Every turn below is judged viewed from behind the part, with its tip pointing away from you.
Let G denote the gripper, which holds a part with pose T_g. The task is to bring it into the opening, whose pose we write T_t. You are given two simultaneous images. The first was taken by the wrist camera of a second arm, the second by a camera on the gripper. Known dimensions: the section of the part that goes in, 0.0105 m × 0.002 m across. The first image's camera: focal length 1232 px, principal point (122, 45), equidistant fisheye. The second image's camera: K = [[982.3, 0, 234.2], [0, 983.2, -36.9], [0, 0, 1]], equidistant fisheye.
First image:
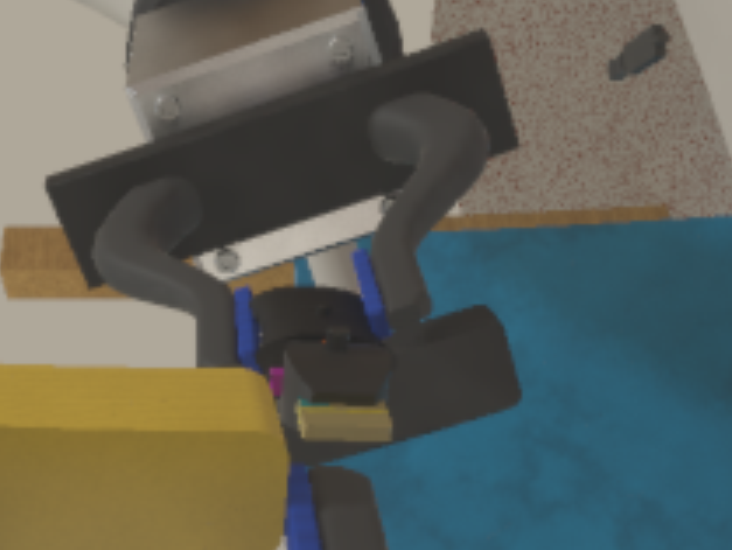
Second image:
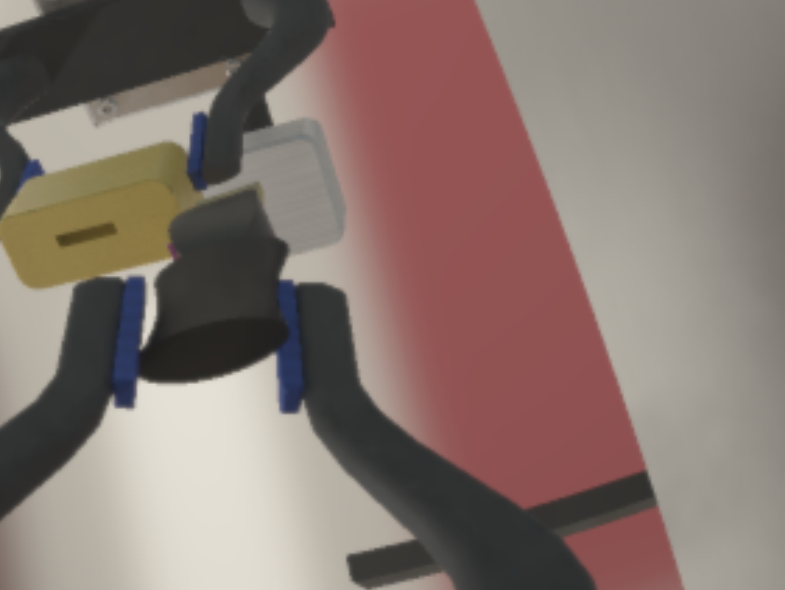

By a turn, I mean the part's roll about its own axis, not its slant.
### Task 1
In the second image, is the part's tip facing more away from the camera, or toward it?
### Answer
away

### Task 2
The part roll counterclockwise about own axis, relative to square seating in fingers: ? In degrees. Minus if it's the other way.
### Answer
24
